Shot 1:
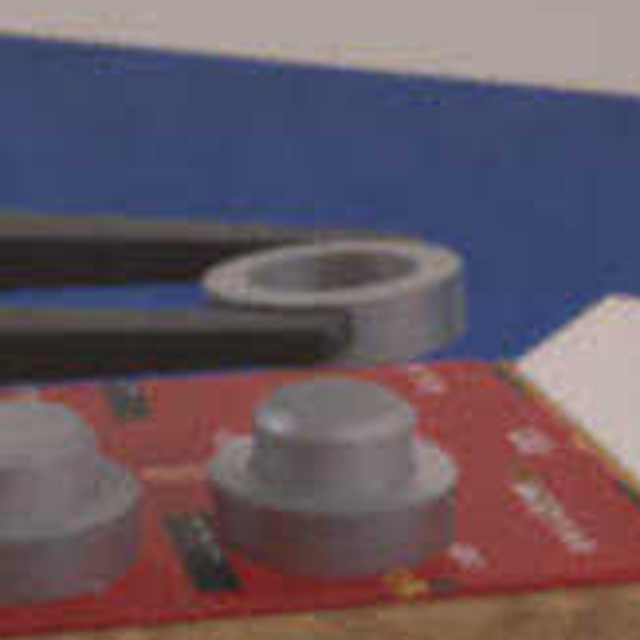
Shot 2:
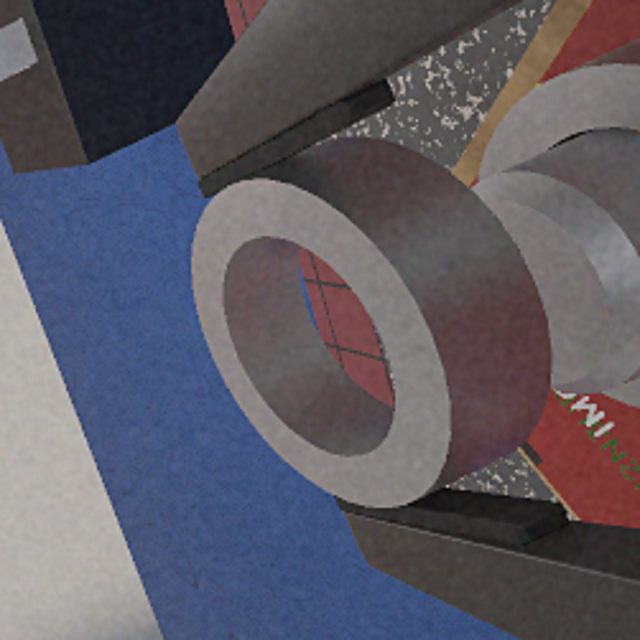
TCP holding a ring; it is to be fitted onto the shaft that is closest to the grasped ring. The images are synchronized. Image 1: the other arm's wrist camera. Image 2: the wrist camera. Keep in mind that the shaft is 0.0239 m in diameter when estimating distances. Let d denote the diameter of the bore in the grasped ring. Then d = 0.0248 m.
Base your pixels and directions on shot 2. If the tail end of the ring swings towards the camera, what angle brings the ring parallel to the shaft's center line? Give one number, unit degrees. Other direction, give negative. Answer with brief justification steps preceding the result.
If it were straight, the ring would be seen about 62° from end-on
It's seen about 56° from end-on
Its tail end leans 62 - 56 = 6° towards the camera, so its leading end points away from the camera
So: -6
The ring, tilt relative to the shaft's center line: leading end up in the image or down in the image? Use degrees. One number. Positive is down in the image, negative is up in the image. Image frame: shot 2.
-2
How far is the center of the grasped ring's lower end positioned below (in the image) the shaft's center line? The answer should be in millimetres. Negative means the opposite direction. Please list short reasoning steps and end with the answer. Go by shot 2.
Leading end at (384, 308), shaft at (517, 294)
Gap along the axis ≈ 11.3 mm
Pushed straight on, it lands at (493, 260)
Its miss has a component of 41.2 px up in the image
Scale that way ≈ 10.01 px/mm
Offset = 41.2 / 10.01 = 4.1 mm
So: -4.1
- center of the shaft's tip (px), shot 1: (333, 400)
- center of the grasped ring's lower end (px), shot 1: (337, 335)
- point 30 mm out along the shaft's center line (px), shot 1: (336, 203)
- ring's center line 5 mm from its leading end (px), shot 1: (334, 302)
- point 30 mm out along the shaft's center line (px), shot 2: (230, 418)
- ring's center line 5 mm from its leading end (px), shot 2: (340, 329)
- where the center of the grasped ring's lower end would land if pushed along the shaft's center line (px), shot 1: (336, 409)
